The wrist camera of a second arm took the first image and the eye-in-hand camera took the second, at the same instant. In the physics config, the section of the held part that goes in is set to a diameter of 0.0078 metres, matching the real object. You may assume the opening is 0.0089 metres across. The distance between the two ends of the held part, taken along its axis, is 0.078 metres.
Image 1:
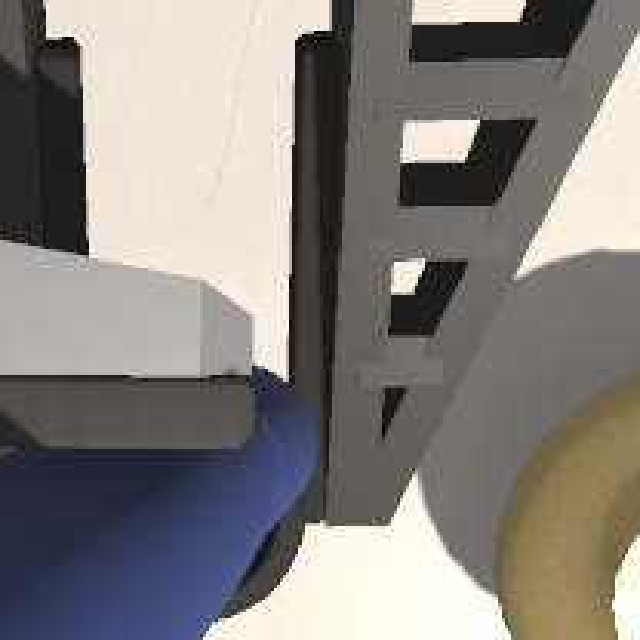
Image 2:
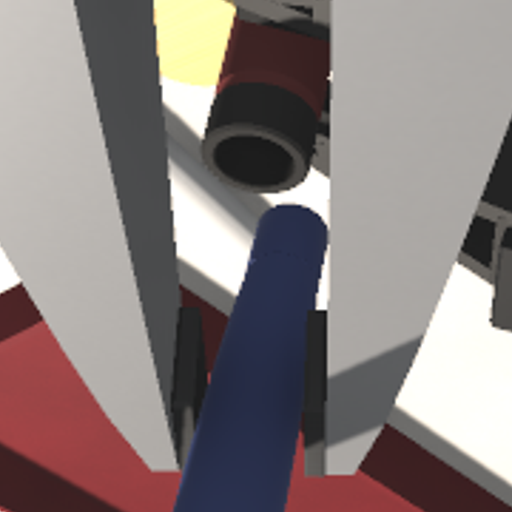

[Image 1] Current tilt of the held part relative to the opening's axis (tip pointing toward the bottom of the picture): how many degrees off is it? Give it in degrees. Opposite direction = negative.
1
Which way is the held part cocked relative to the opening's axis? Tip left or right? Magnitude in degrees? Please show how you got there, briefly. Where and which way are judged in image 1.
Tip at [236, 443]
20 mm back along its center line: [114, 544]
If it were straight, that would be at [252, 563]
The difference has a component of 138.5 px left
At about 27.71 px/mm, that's 138.5 / 27.71 = 5.0 mm
Its tail end leans asin(5.0 / 20) = 14° that way, so its tip points right
Answer: 14° right
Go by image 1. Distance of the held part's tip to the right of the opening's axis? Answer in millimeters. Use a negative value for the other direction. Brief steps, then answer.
Tip at [236, 443], opening at [191, 518]
Gap along the axis ≈ 6.7 mm
Pushed straight in, it lands at [233, 416]
Its miss has a component of 39.4 px right
Scale that way ≈ 19.14 px/mm
Offset = 39.4 / 19.14 = 2.1 mm
Answer: 2.1
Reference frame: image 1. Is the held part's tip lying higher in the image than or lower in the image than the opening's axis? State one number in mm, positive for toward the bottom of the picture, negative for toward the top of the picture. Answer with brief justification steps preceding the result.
Tip at [236, 443], opening at [191, 518]
Gap along the axis ≈ 6.7 mm
Pushed straight in, it lands at [233, 416]
Its miss has a component of 102.8 px toward the top of the picture
Scale that way ≈ 18.79 px/mm
Offset = 102.8 / 18.79 = 5.5 mm
Answer: -5.5
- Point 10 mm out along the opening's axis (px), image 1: [192, 573]
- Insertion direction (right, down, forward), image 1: [0.04, -0.35, 0.94]
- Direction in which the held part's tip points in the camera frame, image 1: [0.28, -0.32, 0.91]
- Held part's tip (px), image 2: [293, 230]
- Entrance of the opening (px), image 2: [254, 162]
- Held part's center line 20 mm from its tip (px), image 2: [263, 360]
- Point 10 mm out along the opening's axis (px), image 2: [236, 237]
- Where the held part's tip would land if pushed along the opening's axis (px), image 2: [304, 180]
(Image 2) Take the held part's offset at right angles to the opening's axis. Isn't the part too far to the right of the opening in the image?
Yes
